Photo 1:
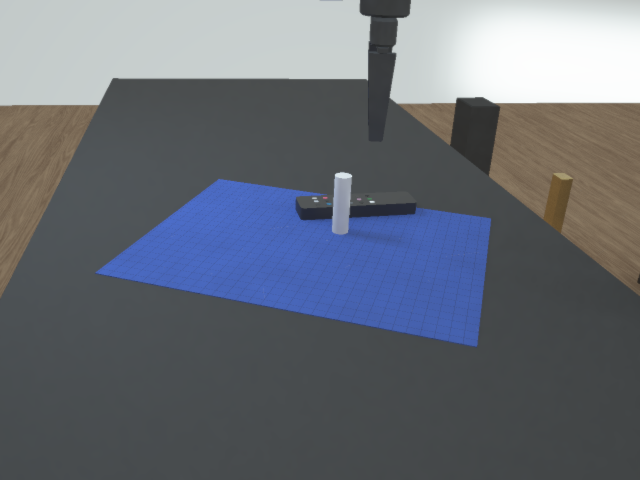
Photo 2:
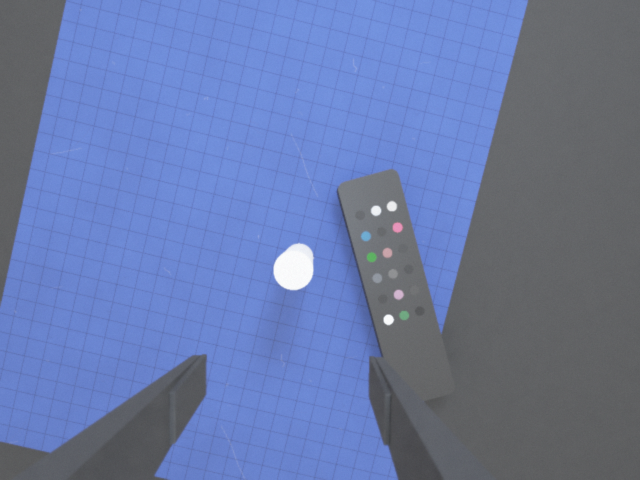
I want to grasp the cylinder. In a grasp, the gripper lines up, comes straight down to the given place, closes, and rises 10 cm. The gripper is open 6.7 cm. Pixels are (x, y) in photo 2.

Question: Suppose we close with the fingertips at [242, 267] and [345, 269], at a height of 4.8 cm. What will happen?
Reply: It's held firmly, and lifts cleanly.
